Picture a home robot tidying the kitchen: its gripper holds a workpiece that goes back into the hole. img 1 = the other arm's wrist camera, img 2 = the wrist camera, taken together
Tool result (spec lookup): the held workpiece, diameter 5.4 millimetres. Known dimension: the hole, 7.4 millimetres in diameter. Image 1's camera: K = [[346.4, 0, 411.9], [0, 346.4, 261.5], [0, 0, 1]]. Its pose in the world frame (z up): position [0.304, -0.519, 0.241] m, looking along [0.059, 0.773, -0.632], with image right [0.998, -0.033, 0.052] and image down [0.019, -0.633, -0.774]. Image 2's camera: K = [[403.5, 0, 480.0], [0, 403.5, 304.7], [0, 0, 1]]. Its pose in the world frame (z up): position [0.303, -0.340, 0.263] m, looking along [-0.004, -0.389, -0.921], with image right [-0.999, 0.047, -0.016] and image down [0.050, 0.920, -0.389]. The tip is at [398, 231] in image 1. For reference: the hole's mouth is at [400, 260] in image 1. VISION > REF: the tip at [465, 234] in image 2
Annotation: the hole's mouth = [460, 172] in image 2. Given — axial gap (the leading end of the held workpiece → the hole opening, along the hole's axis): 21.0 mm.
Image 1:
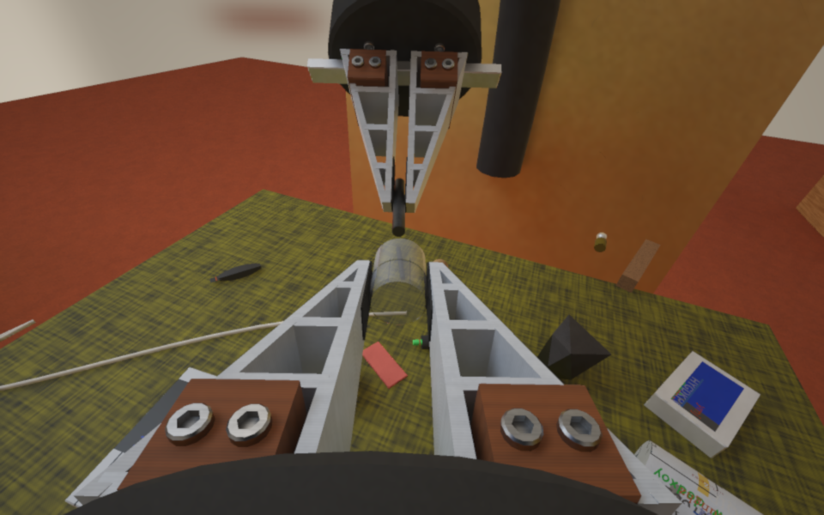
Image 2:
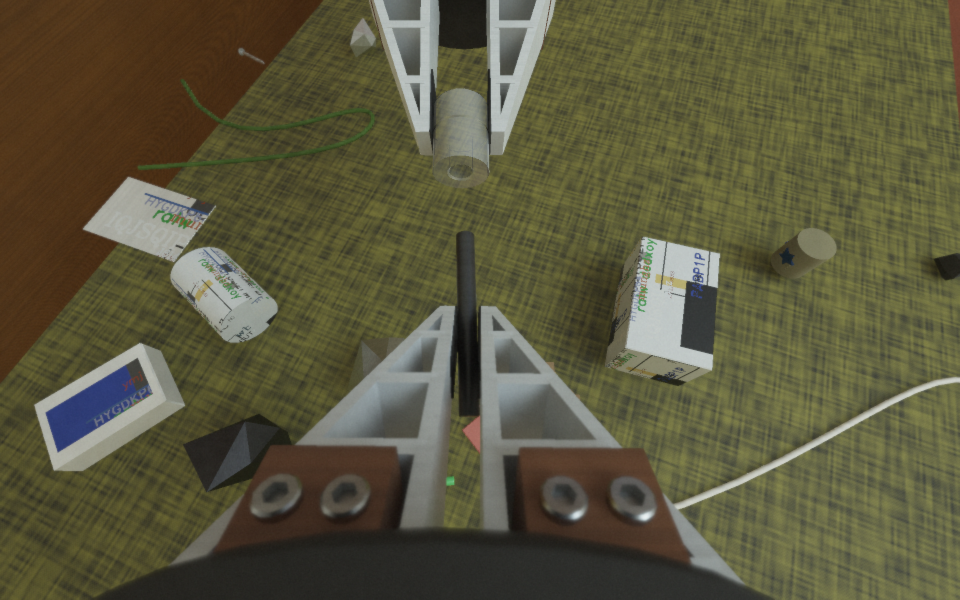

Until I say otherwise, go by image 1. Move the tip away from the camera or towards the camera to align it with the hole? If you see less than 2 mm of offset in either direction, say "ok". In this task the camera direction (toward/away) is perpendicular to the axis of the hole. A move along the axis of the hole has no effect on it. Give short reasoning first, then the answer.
Image 1: tip at [398, 231], hole at [400, 260]
Image 2: tip at [465, 234], hole at [460, 172]
Let g be the gap along the axis, d the offset away from image 1's camera, and s the offset to the right in image 1
s ≈ -1.3 mm
In image 1 it looks 11.5 mm out along the axis: 0.52 g - 0.85 d - 0.01 s = 11.5
In image 2 it looks 17.1 mm out along the axis: 0.84 g + 0.55 d + 0.05 s = 17.1
Solving: g = 20.9 mm, d = -0.7 mm
Answer: ok

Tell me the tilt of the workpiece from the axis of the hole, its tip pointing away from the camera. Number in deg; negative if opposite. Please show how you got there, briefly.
Tip at [398, 231]
50 mm back along its center line: [399, 183]
If it were straight, that would be at [401, 188]
The difference has a component of 4.7 px towards the camera
At about 1.86 px/mm, that's 4.7 / 1.86 = 2.5 mm
Its rear end leans asin(2.5 / 50) = 3° that way, so its tip points away from the camera
Answer: 3

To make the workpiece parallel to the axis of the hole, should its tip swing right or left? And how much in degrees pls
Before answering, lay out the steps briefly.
Tip at [398, 231]
50 mm back along its center line: [399, 183]
If it were straight, that would be at [401, 188]
The difference has a component of 2.4 px left
At about 1.93 px/mm, that's 2.4 / 1.93 = 1.2 mm
Its rear end leans asin(1.2 / 50) = 1° that way, so its tip points right
Answer: 1° left
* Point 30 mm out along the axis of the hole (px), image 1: [402, 223]
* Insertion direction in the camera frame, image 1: [0.00, 0.52, -0.85]
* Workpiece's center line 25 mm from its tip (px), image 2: [467, 317]
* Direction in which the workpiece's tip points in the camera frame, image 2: [-0.03, -0.95, 0.31]
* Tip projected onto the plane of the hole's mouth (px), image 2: [465, 171]
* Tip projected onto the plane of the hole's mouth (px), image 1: [396, 258]
